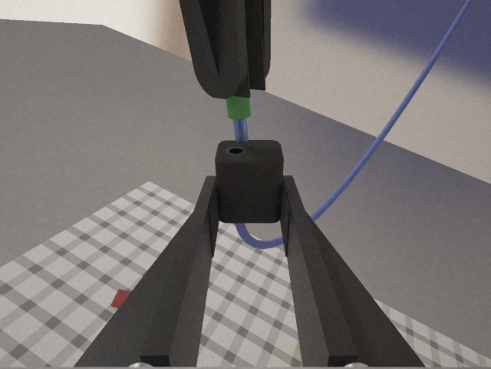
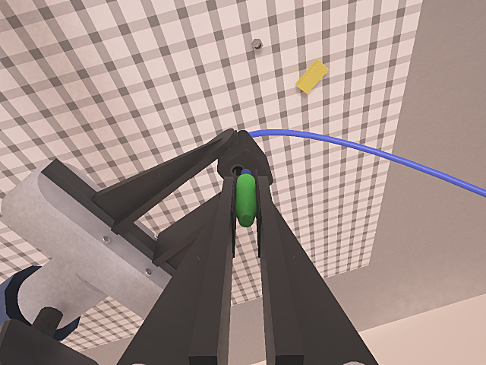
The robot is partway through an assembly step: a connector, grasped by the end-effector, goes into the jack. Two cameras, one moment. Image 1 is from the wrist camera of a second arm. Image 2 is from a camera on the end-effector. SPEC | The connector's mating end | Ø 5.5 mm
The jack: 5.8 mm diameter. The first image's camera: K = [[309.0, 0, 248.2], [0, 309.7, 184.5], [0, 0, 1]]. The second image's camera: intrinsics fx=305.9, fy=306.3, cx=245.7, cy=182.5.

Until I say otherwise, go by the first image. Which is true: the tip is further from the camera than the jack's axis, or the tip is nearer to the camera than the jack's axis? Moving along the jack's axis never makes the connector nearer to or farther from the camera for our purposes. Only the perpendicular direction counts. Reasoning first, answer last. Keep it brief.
The first image: tip at [241, 141], jack at [235, 151]
The second image: tip at [245, 172], jack at [237, 170]
Let g be the gap along the axis, d the offset away from the first image's camera, and s the offset to the right in the first image
s ≈ 2.5 mm
In the first image it looks 3.9 mm out along the axis: 0.91 g + 0.41 d = 3.9
In the second image it looks 4.2 mm across the axis (right is positive): 0.82 d + 0.57 s = 4.2
Solving: g = 2.8 mm, d = 3.4 mm
Final answer: Further
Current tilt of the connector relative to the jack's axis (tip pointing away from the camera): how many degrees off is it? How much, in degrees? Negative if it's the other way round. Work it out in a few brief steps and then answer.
If it were straight, the connector would be seen about 67° from end-on
It's seen about 67° from end-on
Its back end leans 67 - 67 = 0°
Final answer: 0
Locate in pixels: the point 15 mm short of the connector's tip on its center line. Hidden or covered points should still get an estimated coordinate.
[238, 105]
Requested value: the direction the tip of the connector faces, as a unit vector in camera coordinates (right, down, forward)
[0.08, 0.85, 0.52]
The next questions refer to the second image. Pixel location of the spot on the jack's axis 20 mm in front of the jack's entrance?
[239, 190]
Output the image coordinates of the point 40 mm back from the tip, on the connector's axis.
[246, 213]
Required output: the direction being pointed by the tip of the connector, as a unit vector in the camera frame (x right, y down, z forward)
[0.00, -0.45, 0.89]
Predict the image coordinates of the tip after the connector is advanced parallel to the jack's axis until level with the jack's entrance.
[245, 170]
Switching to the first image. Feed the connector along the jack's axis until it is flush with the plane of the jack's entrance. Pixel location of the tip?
[242, 147]
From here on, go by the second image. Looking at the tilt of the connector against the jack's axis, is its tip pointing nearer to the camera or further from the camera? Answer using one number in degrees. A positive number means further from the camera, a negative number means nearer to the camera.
3
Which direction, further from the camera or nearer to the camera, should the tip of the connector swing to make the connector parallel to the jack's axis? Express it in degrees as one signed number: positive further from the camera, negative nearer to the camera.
-3
